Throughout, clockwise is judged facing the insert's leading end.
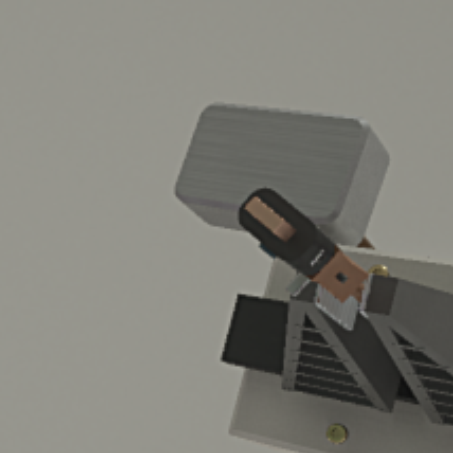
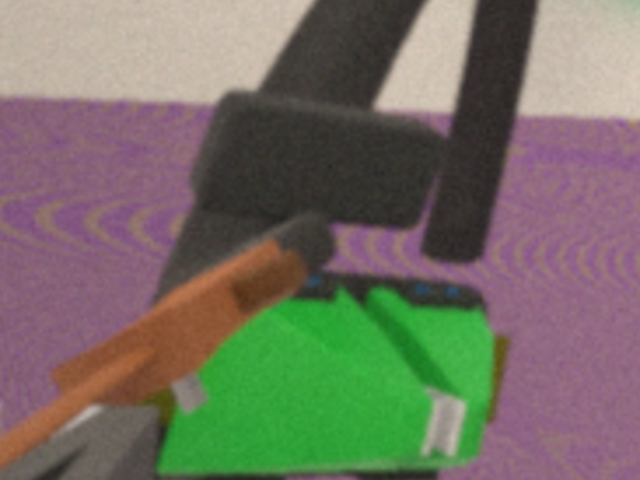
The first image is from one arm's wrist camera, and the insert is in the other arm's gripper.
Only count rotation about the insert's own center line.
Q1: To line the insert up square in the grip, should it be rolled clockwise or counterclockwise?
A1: counterclockwise

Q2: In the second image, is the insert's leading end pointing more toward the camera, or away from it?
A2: away

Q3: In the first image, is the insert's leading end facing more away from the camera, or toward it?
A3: toward
